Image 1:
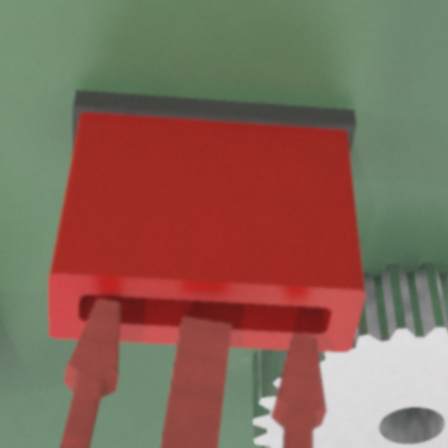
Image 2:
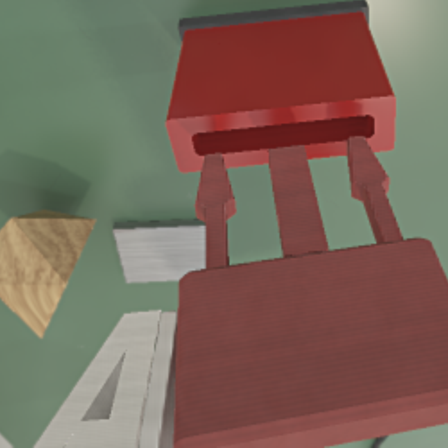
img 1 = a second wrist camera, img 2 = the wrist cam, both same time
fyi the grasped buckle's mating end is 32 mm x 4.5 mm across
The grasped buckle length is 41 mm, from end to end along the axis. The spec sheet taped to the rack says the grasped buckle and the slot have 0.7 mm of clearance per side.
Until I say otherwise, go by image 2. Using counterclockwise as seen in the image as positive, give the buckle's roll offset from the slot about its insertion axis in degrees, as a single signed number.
-4

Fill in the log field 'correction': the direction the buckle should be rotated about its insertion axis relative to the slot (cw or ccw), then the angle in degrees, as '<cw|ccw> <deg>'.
ccw 4

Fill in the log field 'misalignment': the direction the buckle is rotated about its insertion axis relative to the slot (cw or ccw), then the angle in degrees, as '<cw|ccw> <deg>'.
cw 4

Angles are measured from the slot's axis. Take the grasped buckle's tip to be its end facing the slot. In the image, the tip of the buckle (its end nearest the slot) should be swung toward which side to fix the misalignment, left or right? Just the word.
right

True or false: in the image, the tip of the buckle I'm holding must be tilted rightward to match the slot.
True

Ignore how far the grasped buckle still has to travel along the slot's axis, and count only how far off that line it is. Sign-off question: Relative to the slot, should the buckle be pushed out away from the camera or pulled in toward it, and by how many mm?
In toward the camera, 1.4 mm

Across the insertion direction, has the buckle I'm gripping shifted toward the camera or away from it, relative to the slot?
It has shifted away from the camera.

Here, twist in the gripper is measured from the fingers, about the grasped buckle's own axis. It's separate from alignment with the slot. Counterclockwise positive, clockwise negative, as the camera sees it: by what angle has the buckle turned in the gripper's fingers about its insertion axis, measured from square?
-4°

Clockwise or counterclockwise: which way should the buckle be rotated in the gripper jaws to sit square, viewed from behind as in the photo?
Counterclockwise

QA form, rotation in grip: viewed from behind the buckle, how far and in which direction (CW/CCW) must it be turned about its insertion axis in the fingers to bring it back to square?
4° CCW
